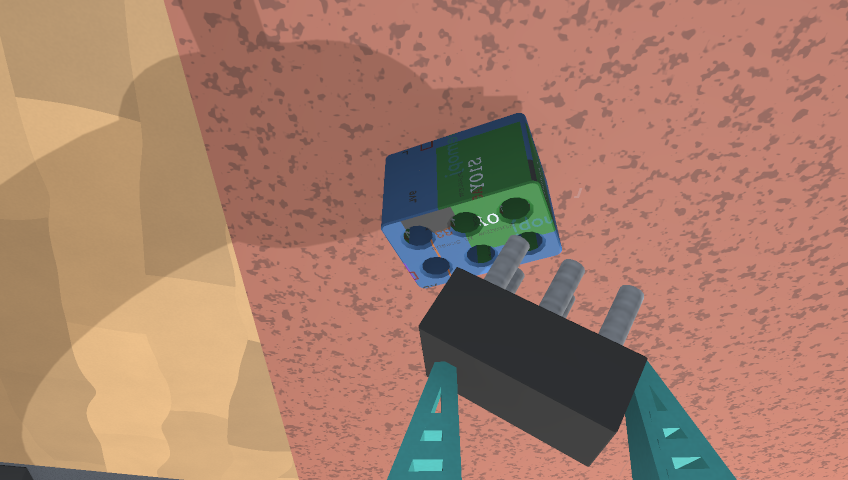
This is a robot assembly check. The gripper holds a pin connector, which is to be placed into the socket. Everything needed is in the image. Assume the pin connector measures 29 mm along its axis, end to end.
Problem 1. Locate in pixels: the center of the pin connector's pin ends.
[569, 281]
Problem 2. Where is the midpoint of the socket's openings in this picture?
[473, 240]
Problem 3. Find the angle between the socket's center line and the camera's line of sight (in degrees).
47°
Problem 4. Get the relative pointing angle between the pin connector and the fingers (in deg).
31°
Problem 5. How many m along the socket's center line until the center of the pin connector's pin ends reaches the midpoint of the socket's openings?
0.0188 m
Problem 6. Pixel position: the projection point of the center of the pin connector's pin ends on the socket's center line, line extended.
[478, 303]
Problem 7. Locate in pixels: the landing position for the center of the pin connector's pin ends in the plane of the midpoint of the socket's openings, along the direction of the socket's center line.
[554, 218]
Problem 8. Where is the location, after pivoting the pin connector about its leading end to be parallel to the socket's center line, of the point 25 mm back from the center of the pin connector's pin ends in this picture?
[593, 390]
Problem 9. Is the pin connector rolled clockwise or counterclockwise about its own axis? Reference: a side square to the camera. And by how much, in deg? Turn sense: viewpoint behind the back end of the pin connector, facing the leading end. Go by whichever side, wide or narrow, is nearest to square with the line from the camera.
counterclockwise, 5°
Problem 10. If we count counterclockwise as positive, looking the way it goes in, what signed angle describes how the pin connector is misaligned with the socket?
-21°
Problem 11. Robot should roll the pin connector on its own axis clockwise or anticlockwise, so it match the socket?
anticlockwise
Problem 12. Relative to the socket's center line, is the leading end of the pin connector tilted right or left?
right
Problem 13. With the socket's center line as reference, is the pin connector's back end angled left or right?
left
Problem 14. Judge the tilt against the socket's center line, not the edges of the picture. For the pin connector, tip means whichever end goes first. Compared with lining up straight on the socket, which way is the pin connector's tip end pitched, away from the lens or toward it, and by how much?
Toward the lens, 4°
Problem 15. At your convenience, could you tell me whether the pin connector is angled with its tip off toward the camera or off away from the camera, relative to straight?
Toward
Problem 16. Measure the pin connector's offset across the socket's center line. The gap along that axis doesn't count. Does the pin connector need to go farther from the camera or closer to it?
Farther from the camera, by 3.6 mm.
